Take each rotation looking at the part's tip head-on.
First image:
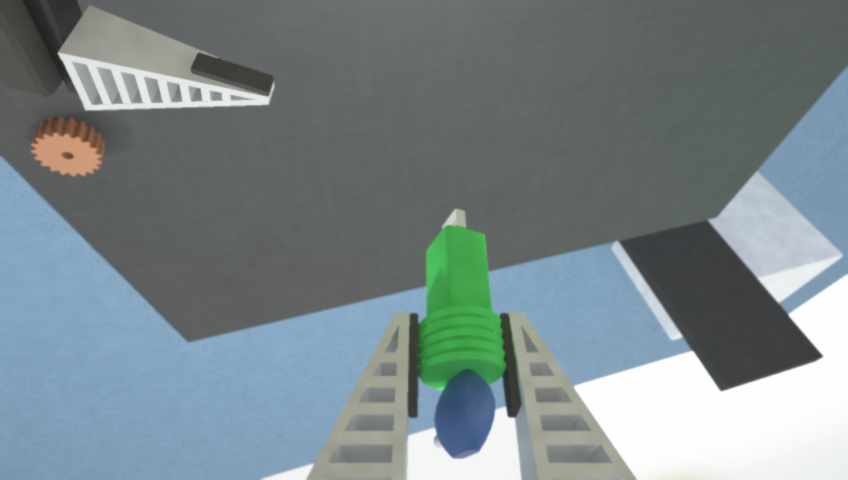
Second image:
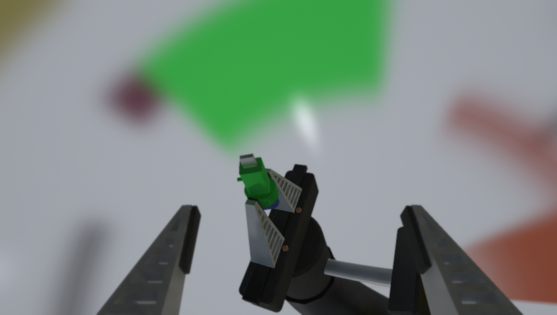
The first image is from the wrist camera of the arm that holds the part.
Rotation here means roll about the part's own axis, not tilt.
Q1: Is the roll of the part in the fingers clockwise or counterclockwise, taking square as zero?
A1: counterclockwise
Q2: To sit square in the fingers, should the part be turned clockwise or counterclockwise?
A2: clockwise
